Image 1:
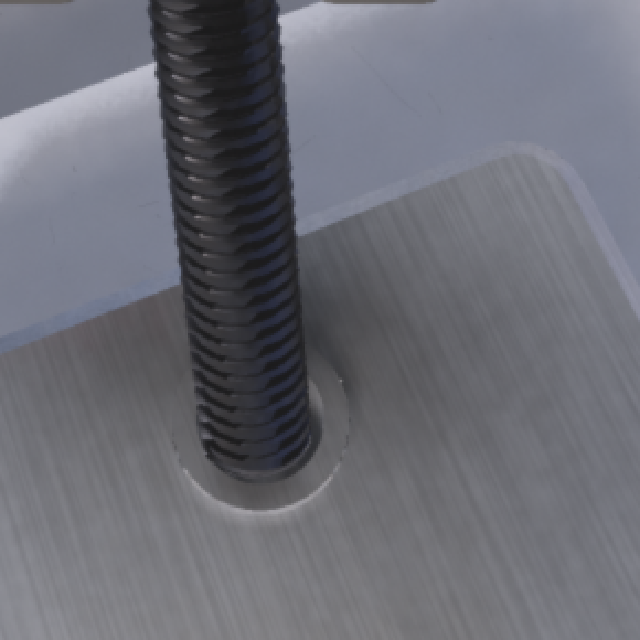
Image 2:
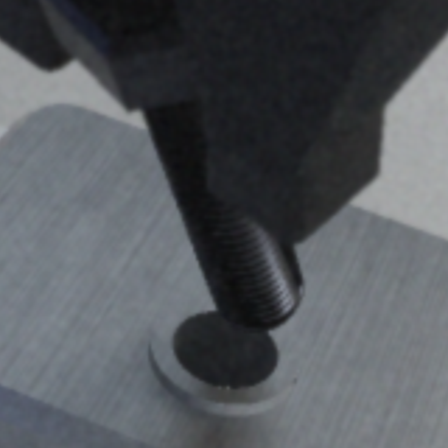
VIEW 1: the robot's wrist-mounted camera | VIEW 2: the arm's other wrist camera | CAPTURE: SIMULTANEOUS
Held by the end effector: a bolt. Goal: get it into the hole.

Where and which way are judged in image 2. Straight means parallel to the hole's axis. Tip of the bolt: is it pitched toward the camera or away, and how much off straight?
Away, 28°
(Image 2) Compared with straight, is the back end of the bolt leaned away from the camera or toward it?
Toward the camera
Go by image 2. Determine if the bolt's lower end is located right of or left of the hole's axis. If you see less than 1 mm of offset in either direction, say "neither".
Right
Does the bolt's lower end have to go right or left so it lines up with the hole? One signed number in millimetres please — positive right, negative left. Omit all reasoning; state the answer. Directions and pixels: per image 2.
-1.6
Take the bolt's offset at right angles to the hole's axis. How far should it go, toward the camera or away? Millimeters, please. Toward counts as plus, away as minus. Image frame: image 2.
+2.1 mm
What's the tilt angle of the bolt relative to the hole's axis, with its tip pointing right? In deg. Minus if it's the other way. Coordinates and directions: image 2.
+13
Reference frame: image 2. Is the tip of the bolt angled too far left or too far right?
Too far right
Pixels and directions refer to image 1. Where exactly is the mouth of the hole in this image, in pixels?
(260, 418)
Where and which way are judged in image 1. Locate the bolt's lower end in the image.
(256, 437)
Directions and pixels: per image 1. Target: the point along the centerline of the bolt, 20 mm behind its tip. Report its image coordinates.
(233, 211)
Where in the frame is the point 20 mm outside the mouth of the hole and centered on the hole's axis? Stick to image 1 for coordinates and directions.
(258, 338)
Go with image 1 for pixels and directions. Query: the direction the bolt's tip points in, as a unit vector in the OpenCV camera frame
[0.07, 0.88, 0.48]
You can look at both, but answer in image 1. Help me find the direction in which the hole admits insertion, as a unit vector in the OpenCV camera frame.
[0.00, 0.51, 0.86]
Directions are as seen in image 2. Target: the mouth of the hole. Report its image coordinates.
(225, 348)
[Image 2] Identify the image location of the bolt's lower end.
(258, 291)
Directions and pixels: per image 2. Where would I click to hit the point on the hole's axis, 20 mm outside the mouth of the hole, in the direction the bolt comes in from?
(268, 167)
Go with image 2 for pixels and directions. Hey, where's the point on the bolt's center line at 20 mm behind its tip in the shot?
(225, 188)
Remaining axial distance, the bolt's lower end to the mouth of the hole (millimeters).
5.4 mm
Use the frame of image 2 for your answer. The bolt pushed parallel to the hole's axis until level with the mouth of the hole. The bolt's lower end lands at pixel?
(247, 337)
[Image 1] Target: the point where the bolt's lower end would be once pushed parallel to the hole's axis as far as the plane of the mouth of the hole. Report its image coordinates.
(257, 455)
